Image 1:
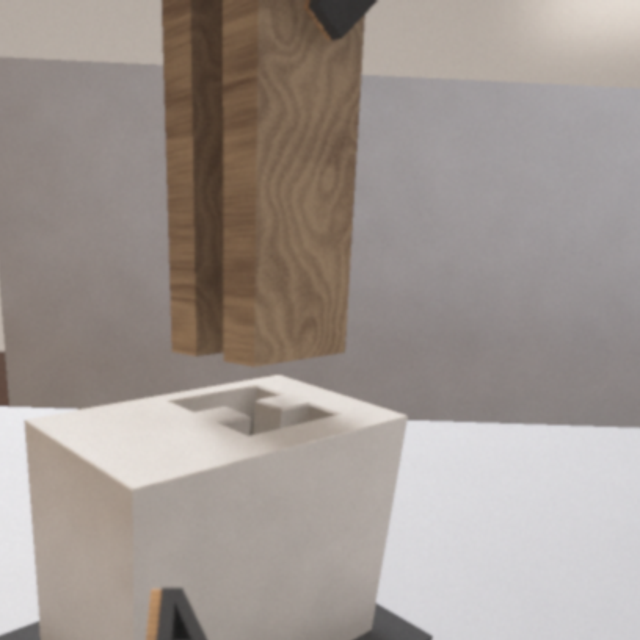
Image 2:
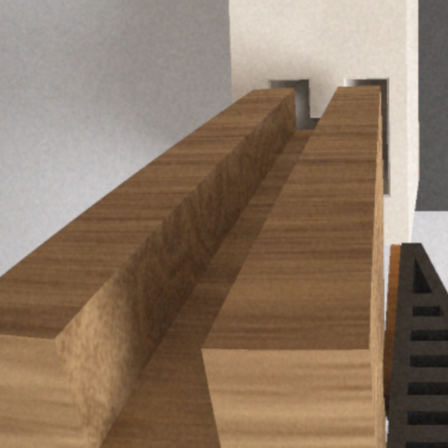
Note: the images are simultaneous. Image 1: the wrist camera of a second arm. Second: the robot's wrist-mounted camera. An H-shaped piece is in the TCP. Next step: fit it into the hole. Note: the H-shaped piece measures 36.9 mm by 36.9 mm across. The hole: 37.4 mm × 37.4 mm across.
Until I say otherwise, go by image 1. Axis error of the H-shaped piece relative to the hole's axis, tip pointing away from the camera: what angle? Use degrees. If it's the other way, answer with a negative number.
-4
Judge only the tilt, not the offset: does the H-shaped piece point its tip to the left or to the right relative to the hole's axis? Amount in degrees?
Right, 3°
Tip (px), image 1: [257, 352]
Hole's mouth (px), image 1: [253, 407]
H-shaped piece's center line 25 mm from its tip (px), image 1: [258, 265]
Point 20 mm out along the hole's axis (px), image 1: [258, 343]
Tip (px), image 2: [319, 150]
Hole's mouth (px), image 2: [329, 138]
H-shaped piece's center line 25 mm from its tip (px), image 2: [309, 172]
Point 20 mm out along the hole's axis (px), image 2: [317, 152]
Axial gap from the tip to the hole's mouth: 17.2 mm
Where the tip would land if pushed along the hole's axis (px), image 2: [329, 138]
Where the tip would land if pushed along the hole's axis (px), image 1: [253, 407]
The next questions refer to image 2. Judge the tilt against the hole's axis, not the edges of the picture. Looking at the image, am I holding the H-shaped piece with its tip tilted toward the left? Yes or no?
Yes
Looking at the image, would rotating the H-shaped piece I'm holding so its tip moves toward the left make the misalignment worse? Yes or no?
Yes
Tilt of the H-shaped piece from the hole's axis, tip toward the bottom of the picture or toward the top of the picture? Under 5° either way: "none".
none
